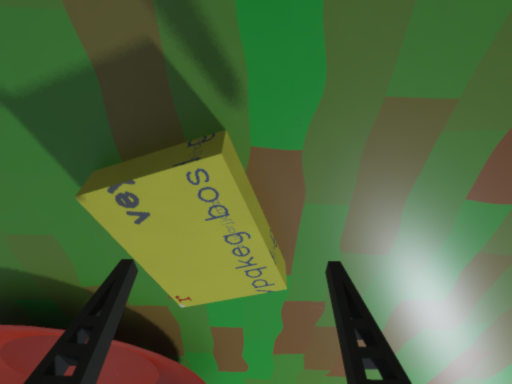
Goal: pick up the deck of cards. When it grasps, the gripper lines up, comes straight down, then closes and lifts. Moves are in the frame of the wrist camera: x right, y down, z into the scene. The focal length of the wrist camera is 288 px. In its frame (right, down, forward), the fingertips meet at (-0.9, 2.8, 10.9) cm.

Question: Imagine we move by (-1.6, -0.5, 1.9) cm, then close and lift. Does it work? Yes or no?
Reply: Yes
